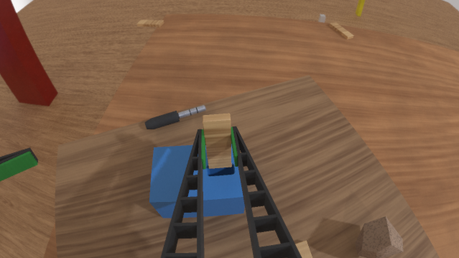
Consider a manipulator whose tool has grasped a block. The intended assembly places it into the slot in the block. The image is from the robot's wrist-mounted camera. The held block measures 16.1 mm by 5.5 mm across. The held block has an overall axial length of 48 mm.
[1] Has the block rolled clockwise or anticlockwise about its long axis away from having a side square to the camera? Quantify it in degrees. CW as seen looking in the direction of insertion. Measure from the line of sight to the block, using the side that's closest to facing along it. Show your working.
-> Across its tip, its midline runs from [209, 165] to [230, 164]
Square to the camera, that would run from [209, 165] to [230, 164]
So it's rolled about 0°
So: 0 degrees

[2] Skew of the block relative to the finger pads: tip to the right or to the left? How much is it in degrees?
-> 0 degrees

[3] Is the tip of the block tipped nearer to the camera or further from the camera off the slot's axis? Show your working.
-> If it were straight, the block would be seen about 29° from end-on
It's seen about 35° from end-on
Its back end leans 35 - 29 = 6° further from the camera, so its tip points nearer to the camera
So: nearer

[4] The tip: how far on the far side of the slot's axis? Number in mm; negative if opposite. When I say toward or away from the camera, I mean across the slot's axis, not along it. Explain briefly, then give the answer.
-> Tip at [220, 165], slot at [220, 169]
Gap along the axis ≈ 0.5 mm
Pushed straight in, it lands at [220, 165]
Its miss has a component of 4.3 px further from the camera
Scale that way ≈ 1.22 px/mm
Offset = 4.3 / 1.22 = 3.5 mm
So: 3.5

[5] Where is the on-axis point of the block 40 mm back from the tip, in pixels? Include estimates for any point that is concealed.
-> [217, 126]

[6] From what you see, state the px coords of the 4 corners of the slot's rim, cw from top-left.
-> [207, 165], [233, 163], [234, 173], [207, 176]

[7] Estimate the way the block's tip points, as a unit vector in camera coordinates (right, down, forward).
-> [0.03, 0.76, 0.65]
